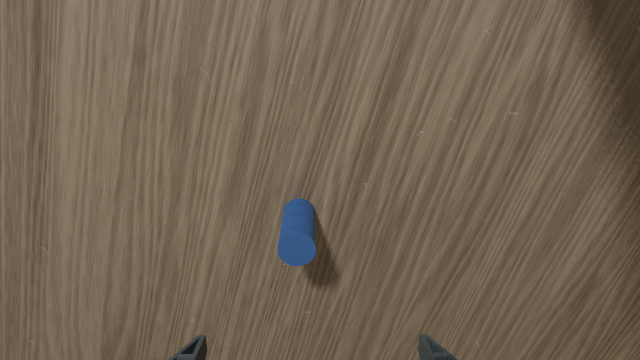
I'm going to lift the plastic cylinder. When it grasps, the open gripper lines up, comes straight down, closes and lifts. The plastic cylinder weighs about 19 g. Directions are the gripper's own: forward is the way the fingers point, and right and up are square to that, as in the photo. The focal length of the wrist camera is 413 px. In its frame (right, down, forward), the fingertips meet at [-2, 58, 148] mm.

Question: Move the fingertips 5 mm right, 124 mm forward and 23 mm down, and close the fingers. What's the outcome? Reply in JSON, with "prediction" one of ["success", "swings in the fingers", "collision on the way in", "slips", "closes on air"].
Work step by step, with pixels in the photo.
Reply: Open fingertips: [262, 228] and [378, 228]
Their height above the table: 25 mm
Way in: clear.
The fingers overlap it by 23 mm from their tips.
Width at the pads: 22 mm
Once gripped, the pads press on it head-on.
Weight: about 19 g
Center of mass: [298, 230], 2 mm horizontally from the middle of where it's gripped
The pads can hold that.
Answer: {"prediction": "success"}

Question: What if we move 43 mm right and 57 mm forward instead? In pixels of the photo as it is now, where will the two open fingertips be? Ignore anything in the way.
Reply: [323, 254] and [479, 254]

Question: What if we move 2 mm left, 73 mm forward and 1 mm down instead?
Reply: [237, 239] and [383, 239]
